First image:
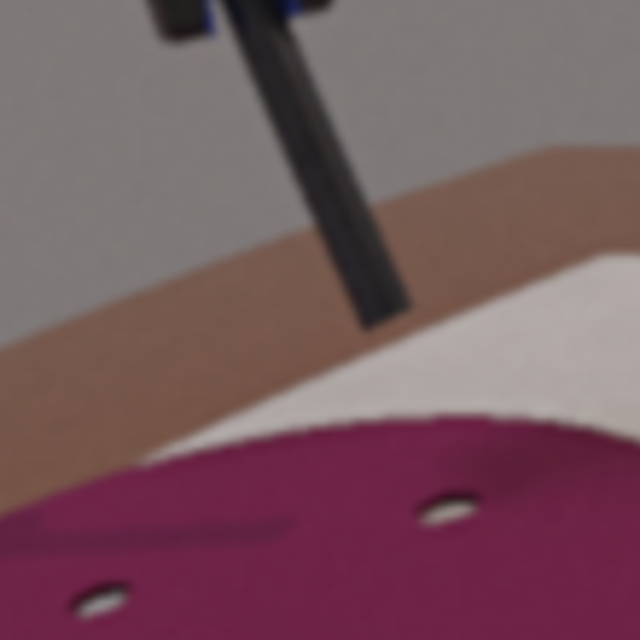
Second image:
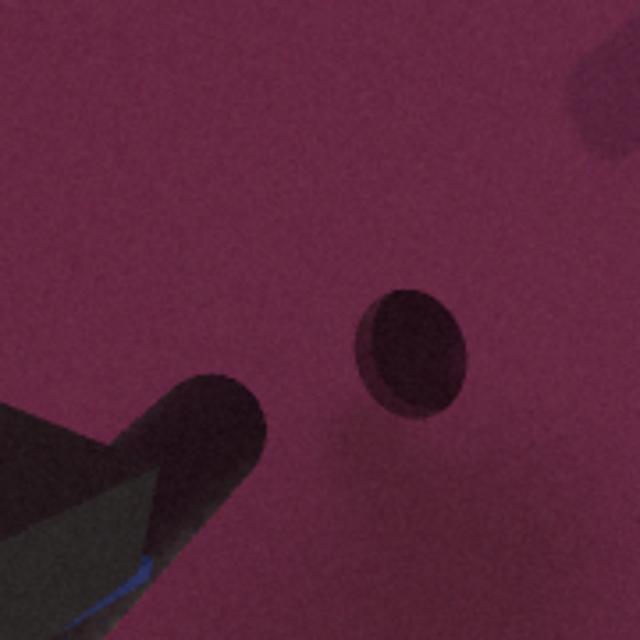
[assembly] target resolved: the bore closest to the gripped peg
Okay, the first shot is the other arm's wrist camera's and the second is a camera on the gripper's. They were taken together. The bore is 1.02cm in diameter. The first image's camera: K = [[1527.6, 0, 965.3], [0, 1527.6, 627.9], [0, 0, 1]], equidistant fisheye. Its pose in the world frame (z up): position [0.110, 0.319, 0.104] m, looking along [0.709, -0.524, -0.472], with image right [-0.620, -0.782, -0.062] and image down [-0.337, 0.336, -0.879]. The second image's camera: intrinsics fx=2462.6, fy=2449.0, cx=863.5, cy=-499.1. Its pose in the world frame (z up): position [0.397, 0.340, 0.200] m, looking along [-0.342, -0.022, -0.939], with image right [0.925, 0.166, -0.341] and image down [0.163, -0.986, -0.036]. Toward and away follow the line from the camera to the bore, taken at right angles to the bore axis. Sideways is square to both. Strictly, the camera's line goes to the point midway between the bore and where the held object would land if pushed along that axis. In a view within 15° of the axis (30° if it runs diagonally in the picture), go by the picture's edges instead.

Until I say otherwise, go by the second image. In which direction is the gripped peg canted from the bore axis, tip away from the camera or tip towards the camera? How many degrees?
21° away
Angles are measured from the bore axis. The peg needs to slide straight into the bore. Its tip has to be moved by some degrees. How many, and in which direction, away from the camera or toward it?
21 degrees, toward the camera.
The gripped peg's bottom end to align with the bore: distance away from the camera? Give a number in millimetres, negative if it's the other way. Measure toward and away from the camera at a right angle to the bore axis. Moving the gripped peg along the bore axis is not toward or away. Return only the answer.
+2.0
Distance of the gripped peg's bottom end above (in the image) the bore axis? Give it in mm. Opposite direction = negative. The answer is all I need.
+2.0
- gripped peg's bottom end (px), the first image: (389, 320)
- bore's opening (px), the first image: (447, 504)
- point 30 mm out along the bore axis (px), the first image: (406, 302)
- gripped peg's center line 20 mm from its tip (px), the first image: (329, 188)
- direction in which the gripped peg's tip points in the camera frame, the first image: [0.39, 0.88, 0.28]
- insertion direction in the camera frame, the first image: [0.06, 0.88, 0.47]
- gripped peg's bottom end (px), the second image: (208, 433)
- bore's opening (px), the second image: (410, 354)
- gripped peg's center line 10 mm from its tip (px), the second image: (170, 470)
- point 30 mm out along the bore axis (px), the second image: (183, 481)
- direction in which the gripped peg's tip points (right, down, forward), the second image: [-0.02, 0.13, 0.99]
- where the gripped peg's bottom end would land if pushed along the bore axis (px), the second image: (418, 319)
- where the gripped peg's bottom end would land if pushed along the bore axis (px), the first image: (428, 510)
